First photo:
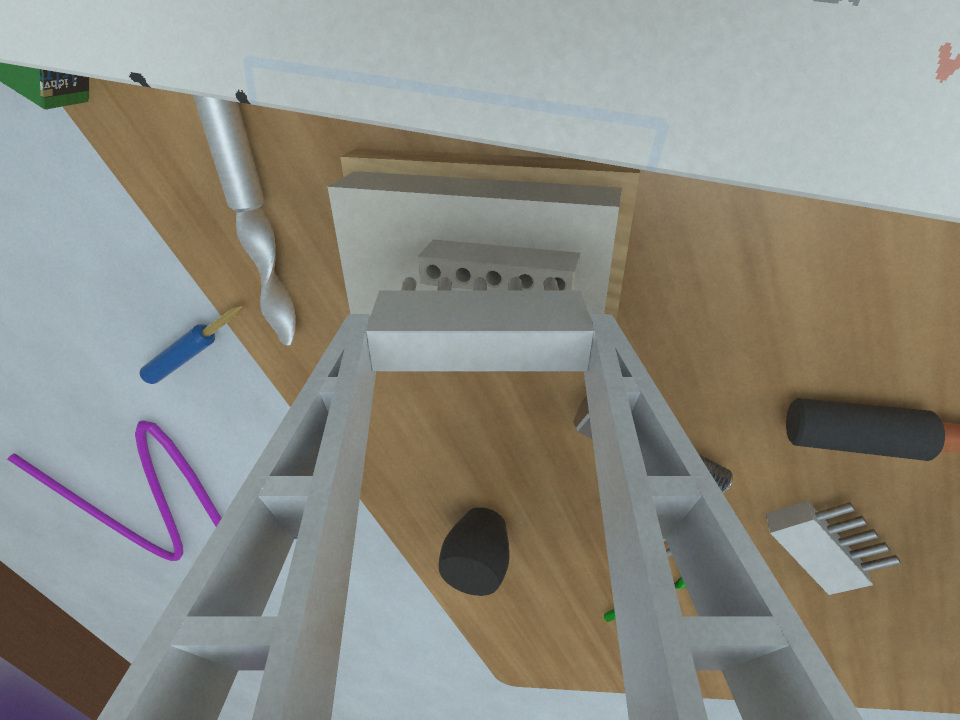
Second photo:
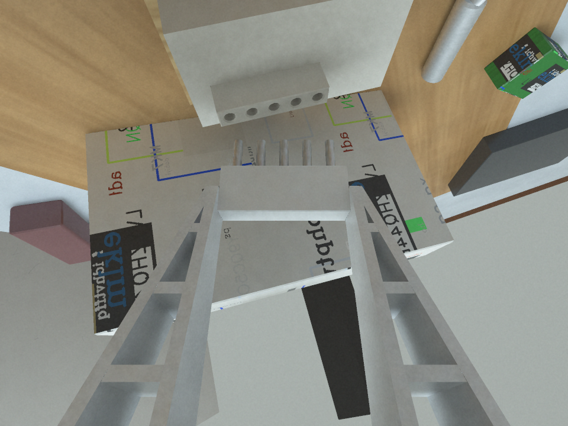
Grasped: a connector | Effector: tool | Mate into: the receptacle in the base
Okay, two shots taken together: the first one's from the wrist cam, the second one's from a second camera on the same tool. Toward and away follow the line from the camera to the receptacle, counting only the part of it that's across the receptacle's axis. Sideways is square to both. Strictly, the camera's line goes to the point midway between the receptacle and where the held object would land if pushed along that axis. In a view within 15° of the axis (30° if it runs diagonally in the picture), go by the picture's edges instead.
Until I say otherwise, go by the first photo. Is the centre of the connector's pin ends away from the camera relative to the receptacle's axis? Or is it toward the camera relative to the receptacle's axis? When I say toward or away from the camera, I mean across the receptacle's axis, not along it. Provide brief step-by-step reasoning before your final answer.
The first photo: leading end at (480, 283), receptacle at (493, 279)
The second photo: leading end at (284, 141), receptacle at (274, 107)
Let g be the gap along the axis, d the offset away from the first photo's camera, and s the offset to the right in the first photo
s ≈ -2.2 mm
In the first photo it looks 2.3 mm out along the axis: 0.49 g + 0.87 d + 0.02 s = 2.3
In the second photo it looks 11.8 mm out along the axis: 0.78 g - 0.5 d - 0.38 s = 11.8
Solving: g = 11.6 mm, d = -3.8 mm
Final answer: toward
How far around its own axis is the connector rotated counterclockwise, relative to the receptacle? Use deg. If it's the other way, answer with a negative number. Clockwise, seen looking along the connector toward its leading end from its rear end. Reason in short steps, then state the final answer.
Across its leading end, its midline runs from (403, 283) to (556, 283)
Matched to the receptacle, that would run from (403, 284) to (556, 282)
So it's rolled about 1° clockwise
Final answer: -1
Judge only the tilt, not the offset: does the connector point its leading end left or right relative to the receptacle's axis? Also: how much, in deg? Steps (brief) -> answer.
Leading end at (480, 283)
20 mm back along its center line: (480, 329)
If it were straight, that would be at (453, 327)
The difference has a component of 23.8 px right
At about 5.09 px/mm, that's 23.8 / 5.09 = 4.7 mm
Its rear end leans asin(4.7 / 20) = 14° that way, so its leading end points left
Final answer: left, 14 deg
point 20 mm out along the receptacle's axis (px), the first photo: (471, 317)
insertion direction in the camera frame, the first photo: [0.26, -0.55, 0.79]
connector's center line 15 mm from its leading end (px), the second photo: (284, 179)
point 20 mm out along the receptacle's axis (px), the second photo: (289, 155)
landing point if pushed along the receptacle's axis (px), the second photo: (275, 115)
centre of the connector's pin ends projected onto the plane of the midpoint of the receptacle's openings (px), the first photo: (492, 262)
